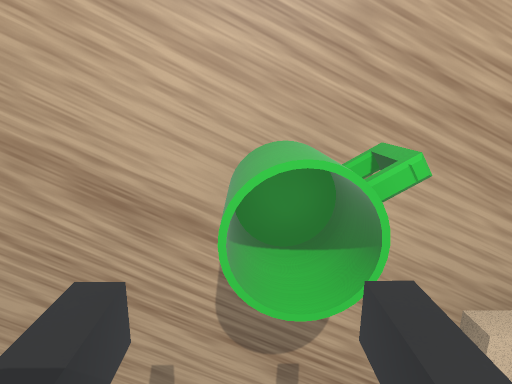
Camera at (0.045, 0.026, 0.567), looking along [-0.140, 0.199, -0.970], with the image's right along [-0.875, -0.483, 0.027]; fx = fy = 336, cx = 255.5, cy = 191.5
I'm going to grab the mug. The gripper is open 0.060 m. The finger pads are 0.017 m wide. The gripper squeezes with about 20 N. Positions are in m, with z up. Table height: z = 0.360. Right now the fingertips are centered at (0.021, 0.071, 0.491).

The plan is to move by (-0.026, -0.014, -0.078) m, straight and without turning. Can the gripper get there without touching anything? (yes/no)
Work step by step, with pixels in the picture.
Path of the gripper's tip: (246, 312) to (307, 217)
Height above the table: 0.131 m to 0.053 m
After 0.057 m, a finger hits the mug at (386, 216).
Answer: no

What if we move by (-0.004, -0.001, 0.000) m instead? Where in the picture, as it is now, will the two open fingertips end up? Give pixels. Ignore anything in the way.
(145, 315) and (377, 313)

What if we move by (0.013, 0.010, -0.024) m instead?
(104, 278) and (288, 278)
